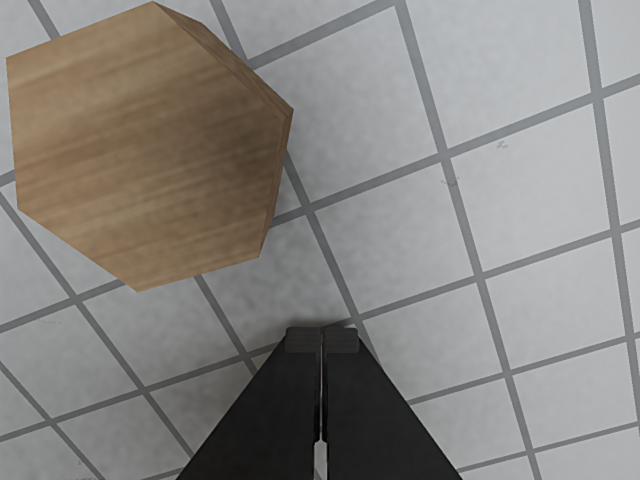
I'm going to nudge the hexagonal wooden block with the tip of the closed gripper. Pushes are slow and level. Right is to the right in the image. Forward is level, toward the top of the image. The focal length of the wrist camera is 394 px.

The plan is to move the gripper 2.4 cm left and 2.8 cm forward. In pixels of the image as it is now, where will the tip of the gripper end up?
(193, 219)

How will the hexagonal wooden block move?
It slides, and turns clockwise by about 20° (seen from above).

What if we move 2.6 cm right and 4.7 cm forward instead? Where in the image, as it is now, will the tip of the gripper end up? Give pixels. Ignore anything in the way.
(480, 106)

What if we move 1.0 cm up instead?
(321, 374)

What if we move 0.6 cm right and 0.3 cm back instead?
(349, 358)
